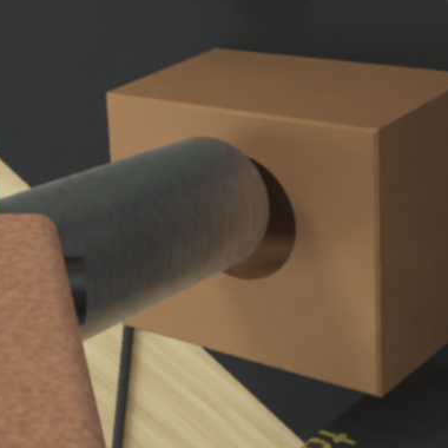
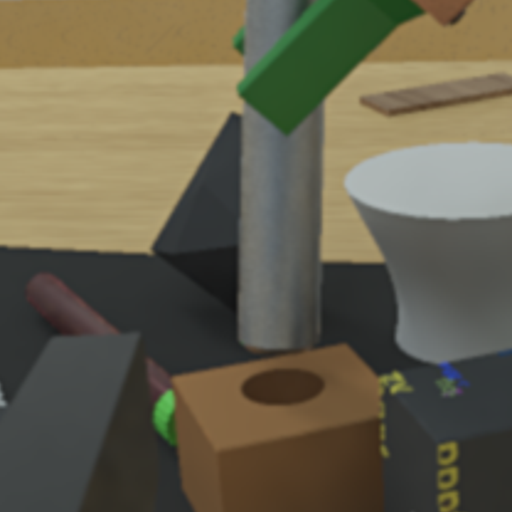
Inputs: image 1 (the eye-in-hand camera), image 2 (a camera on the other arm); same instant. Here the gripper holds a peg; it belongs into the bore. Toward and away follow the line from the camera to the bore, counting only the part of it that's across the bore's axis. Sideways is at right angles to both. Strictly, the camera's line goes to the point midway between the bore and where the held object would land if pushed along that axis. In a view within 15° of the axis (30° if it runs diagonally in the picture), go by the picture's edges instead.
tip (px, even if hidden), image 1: (212, 200)
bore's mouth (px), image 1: (235, 216)
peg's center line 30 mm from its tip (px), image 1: (100, 246)
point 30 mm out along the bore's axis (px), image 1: (106, 288)
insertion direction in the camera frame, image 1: [0.70, -0.26, 0.66]
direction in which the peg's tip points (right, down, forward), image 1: [0.62, -0.14, 0.78]
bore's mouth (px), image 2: (282, 386)
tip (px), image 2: (278, 347)
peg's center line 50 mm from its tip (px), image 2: (283, 128)
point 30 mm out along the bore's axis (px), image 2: (274, 263)
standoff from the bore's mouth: 7.5 mm
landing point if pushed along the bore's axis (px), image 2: (280, 376)
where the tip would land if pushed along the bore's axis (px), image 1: (241, 184)

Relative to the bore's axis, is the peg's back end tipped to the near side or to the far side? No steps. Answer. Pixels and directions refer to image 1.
near side

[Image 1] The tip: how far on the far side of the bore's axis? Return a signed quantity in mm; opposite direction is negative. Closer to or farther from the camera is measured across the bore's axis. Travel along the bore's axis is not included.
-3.8

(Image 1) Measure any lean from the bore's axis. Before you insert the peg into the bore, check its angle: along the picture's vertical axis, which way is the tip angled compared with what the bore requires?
Down
